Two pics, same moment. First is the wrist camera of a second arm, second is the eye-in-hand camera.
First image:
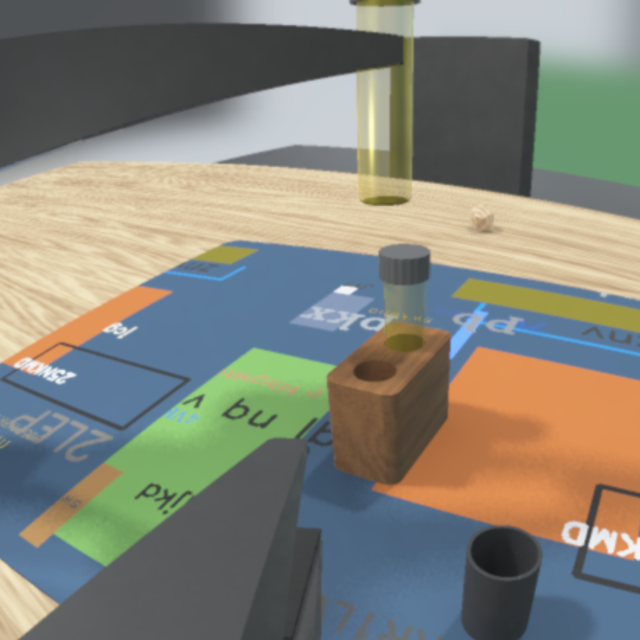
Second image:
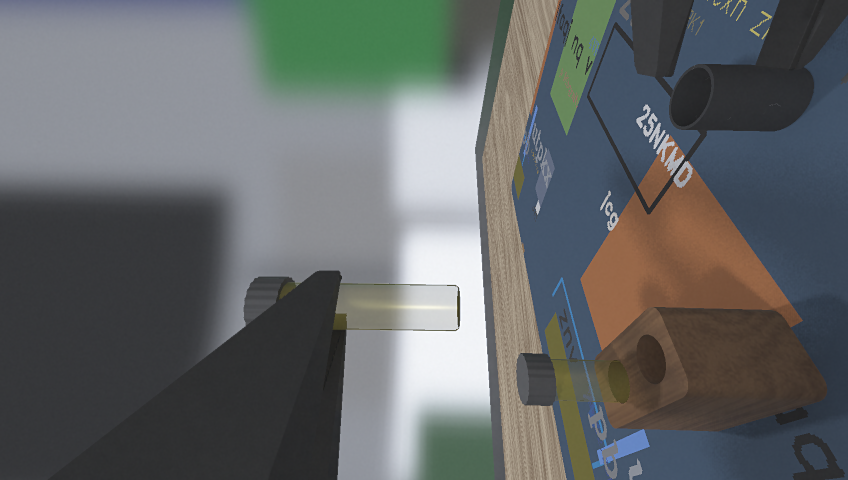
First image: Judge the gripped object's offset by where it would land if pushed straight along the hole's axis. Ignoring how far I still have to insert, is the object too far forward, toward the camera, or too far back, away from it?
It's too far forward.
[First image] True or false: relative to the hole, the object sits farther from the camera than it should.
False
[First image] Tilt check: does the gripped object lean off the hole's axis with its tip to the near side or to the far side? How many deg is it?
near side, 1°
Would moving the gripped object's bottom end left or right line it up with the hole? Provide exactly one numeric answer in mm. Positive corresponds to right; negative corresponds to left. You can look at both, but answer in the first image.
-4.5
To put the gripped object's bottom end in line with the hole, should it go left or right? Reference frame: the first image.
left
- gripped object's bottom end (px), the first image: [385, 200]
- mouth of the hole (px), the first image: [375, 370]
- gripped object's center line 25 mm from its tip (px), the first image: [384, 116]
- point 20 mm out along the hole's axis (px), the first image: [373, 320]
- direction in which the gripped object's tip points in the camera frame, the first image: [-0.02, 0.85, 0.53]
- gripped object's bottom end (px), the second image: [458, 307]
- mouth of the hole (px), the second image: [650, 358]
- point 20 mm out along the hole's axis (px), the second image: [591, 357]
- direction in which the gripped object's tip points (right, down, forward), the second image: [1.00, 0.01, -0.01]
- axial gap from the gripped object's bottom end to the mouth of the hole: 65.8 mm
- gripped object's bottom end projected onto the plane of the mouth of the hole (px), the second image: [655, 312]
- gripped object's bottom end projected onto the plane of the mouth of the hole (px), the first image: [388, 392]
